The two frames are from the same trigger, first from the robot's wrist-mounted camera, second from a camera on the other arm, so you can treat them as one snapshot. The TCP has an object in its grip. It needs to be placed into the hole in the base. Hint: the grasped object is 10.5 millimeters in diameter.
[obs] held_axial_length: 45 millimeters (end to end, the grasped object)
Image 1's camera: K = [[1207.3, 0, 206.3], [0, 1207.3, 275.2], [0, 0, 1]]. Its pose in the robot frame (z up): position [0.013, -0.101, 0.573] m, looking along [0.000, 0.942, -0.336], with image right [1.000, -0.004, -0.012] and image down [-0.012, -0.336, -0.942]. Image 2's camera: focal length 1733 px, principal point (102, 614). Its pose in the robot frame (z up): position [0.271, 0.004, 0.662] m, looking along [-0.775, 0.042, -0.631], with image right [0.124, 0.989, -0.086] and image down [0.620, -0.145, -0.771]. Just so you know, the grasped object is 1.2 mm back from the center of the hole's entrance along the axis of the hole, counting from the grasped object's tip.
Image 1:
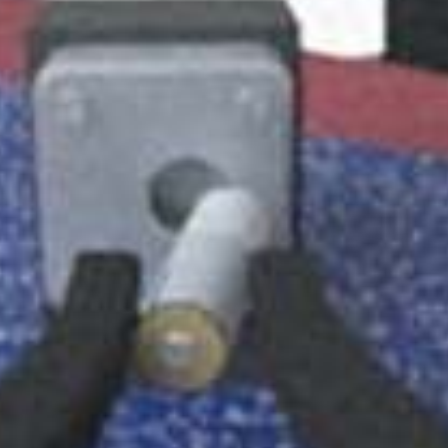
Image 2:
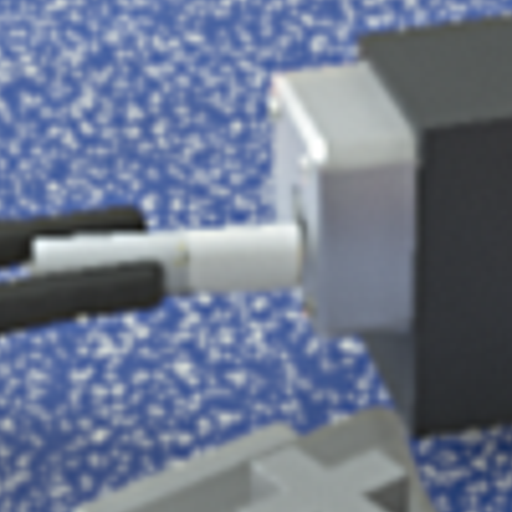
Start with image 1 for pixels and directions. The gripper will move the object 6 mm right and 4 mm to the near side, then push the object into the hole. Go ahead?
No. That move goes the wrong way. Swing the object's back end 9° right, pivoting on its tip. Move the object 6 mm left and 4 mm to the near side. Then guide it straight in.

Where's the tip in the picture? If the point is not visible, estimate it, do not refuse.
(230, 224)

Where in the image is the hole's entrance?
(188, 198)

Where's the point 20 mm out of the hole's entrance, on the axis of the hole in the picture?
(188, 243)

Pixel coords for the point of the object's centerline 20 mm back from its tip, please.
(210, 272)

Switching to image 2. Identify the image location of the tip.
(299, 256)

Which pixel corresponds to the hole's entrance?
(298, 220)

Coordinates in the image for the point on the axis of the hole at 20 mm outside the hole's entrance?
(181, 237)

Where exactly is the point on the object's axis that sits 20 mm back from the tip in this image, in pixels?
(179, 264)

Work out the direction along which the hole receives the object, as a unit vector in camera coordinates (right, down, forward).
[0.99, -0.15, 0.05]

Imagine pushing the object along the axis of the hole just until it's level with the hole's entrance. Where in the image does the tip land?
(306, 255)

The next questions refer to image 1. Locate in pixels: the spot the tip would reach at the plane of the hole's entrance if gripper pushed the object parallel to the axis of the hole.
(230, 222)

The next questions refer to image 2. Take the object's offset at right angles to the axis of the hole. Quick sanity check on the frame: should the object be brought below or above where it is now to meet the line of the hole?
Above
